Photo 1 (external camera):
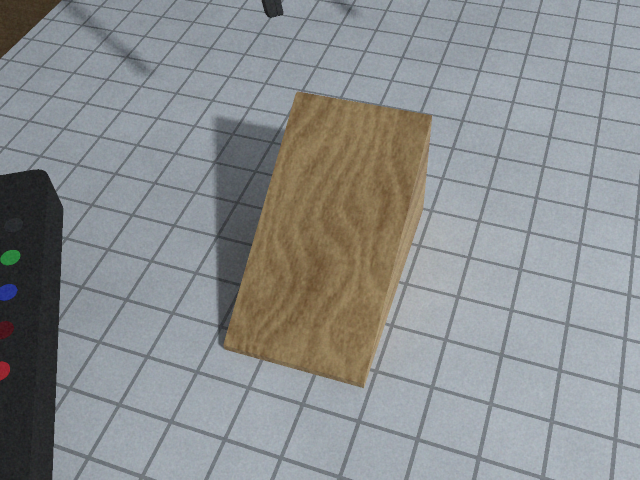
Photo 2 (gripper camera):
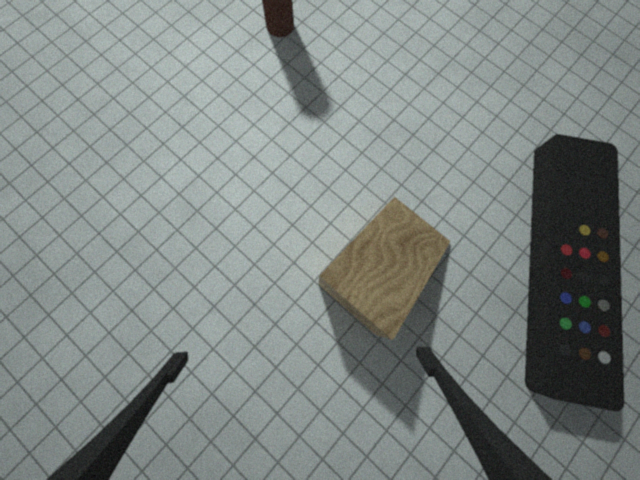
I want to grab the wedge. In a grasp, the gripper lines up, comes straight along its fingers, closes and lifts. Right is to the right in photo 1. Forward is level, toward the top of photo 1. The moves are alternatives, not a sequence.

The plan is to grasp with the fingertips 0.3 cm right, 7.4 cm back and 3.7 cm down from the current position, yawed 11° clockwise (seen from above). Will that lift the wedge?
No

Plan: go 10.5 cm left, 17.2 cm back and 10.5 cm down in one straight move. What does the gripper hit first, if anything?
The wedge

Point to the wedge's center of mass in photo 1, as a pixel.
(340, 221)
